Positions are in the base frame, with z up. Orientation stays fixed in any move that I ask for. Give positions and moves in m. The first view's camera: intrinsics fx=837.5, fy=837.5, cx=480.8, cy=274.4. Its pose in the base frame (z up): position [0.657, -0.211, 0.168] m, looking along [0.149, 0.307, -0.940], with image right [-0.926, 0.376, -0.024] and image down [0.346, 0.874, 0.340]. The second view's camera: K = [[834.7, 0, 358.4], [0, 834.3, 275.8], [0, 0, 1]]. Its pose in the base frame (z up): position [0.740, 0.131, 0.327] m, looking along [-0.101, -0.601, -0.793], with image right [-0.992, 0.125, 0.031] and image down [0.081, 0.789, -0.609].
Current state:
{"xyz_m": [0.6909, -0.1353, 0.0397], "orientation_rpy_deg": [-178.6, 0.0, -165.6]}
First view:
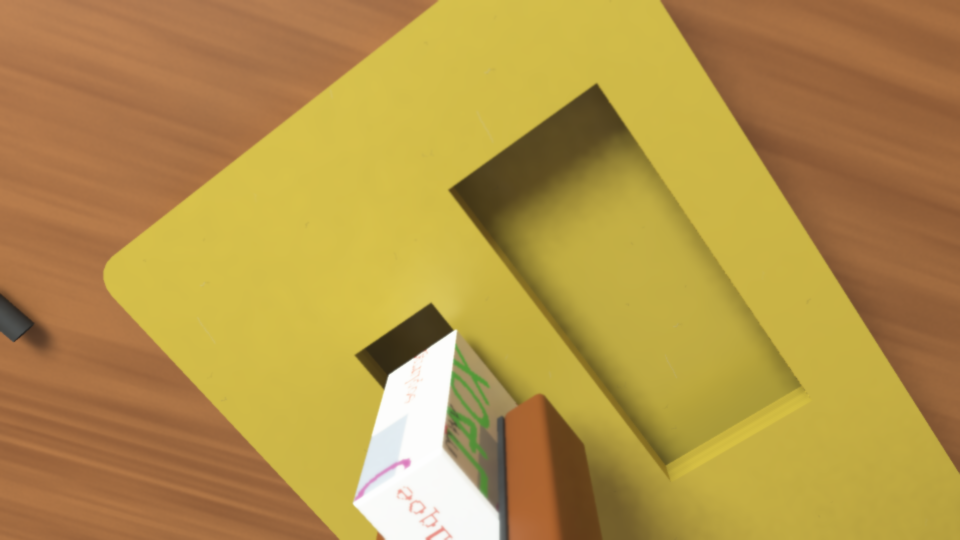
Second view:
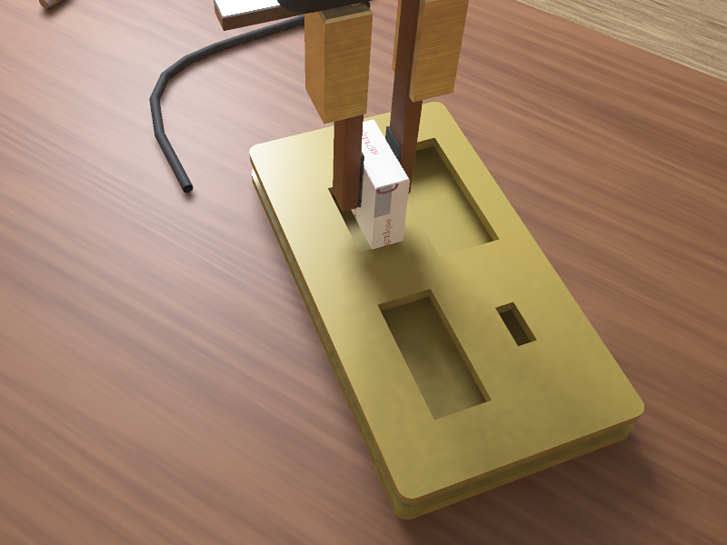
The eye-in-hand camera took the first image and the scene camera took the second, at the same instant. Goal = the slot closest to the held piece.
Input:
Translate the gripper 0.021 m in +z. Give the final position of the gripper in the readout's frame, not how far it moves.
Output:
[0.6909, -0.1353, 0.0607]
